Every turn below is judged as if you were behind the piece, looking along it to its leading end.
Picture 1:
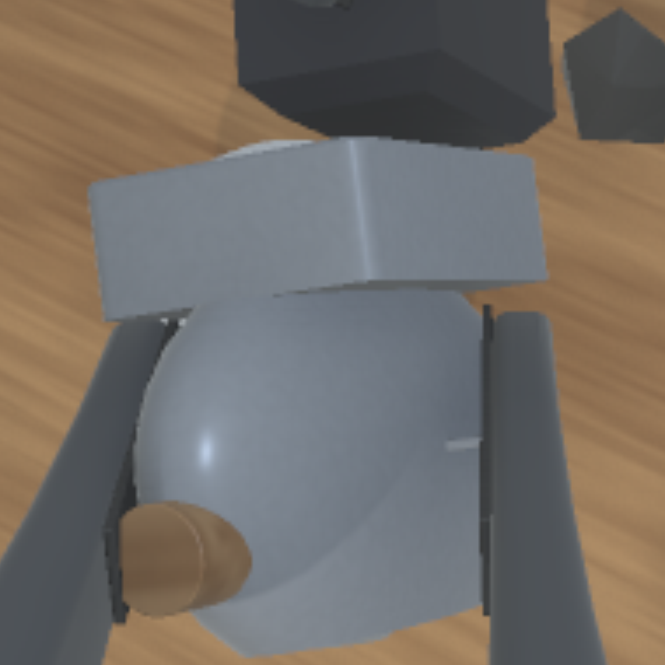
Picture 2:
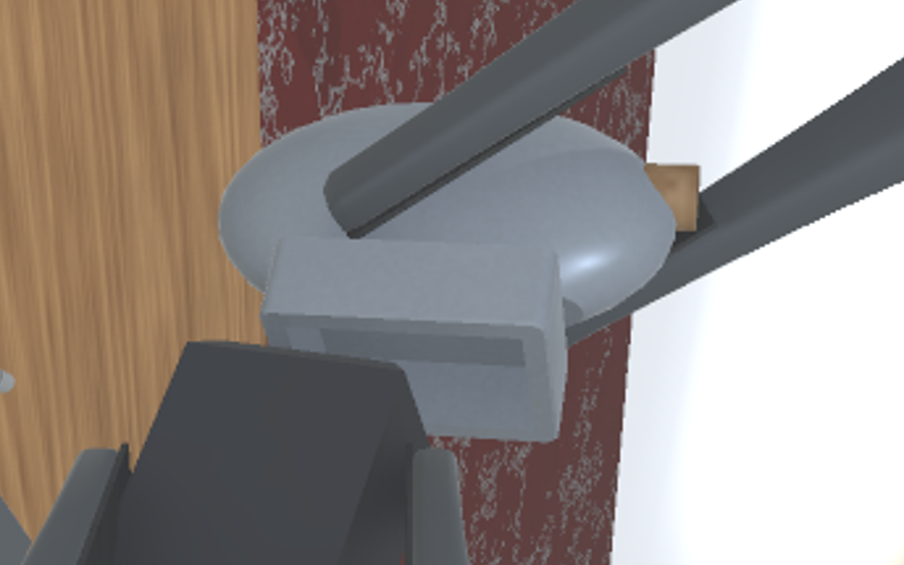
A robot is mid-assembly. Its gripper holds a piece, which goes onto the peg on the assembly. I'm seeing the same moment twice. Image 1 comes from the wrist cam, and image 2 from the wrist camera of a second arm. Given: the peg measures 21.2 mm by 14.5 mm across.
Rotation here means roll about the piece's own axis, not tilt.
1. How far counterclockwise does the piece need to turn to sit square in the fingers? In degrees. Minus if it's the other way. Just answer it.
-24
